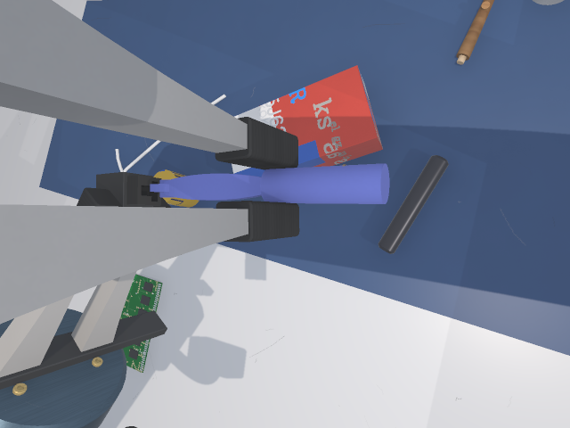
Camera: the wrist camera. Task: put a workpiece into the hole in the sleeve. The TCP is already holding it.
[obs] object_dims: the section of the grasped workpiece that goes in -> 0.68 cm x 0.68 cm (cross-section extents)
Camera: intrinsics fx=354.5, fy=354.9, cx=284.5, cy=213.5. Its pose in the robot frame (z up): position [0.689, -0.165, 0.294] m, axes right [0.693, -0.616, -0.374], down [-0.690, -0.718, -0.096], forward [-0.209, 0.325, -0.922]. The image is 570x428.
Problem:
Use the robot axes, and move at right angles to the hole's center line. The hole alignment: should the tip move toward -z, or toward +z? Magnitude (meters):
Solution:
+z, 0.001 m

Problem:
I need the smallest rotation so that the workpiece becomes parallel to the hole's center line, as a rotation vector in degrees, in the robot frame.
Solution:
[0, 0, 1]

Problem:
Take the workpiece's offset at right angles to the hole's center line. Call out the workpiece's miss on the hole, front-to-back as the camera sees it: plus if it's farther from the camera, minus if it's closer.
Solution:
+1 mm

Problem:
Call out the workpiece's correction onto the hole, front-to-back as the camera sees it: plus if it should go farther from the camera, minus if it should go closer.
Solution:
-1 mm

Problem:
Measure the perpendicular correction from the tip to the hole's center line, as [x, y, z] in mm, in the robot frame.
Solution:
[-0.8, -0.6, 0.9]

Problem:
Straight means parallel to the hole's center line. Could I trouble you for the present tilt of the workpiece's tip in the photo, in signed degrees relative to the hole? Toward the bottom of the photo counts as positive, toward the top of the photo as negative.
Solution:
-2°

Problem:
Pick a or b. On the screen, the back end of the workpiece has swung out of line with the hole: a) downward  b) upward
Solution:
a

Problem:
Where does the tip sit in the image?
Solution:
(157, 188)

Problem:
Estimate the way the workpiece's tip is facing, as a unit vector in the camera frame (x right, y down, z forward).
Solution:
[-0.86, -0.02, 0.50]

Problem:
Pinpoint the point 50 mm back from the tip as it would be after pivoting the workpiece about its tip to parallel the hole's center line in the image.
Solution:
(266, 182)

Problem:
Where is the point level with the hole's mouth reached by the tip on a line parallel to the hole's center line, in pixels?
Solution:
(152, 188)

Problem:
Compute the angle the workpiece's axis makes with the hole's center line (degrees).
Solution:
2°
